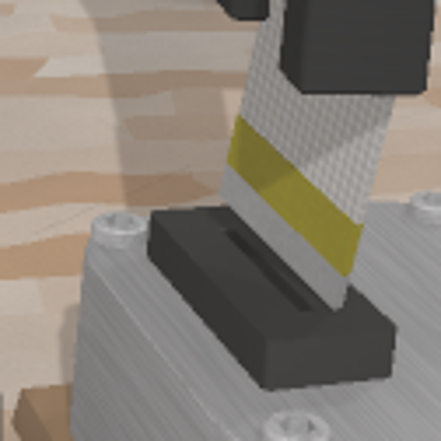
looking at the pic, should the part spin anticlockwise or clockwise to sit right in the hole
clockwise

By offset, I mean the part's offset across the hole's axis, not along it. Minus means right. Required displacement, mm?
1.0 mm

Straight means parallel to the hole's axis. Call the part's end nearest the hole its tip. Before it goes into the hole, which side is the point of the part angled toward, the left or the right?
It's angled toward the left.

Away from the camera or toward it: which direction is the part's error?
Toward the camera.

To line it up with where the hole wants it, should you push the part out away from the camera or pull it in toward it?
Push out

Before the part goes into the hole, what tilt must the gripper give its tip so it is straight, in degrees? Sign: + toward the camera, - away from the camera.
+12°

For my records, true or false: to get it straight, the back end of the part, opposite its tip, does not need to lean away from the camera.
False

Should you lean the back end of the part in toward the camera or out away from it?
away
